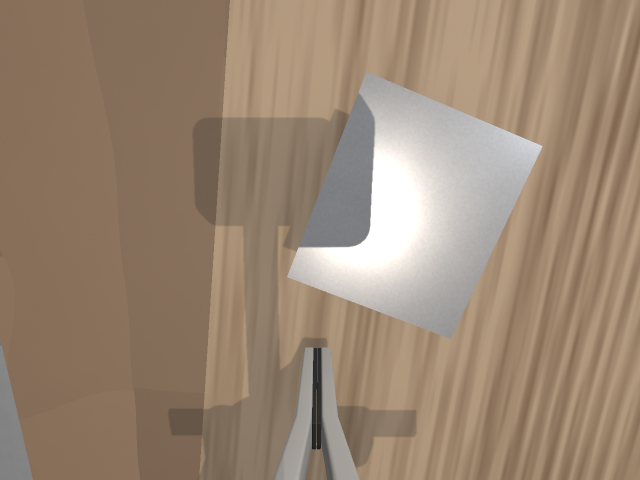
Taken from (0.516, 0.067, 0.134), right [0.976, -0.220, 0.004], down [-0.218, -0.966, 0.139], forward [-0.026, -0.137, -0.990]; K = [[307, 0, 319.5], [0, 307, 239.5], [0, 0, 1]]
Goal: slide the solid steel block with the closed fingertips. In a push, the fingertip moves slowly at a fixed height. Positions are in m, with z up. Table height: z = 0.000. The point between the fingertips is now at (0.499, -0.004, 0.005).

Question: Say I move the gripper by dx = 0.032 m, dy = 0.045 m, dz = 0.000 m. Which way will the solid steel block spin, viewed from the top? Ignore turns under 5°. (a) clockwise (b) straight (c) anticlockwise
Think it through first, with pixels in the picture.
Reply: The push goes from (317, 361) to (366, 250).
In the picture, it goes mostly up.
The center of mass is at (392, 210). Projected to the push's height, it's at (382, 208).
The push's line passes through the center of mass.
Pushing up, through the center of mass, slides it with almost no turn.
Answer: b
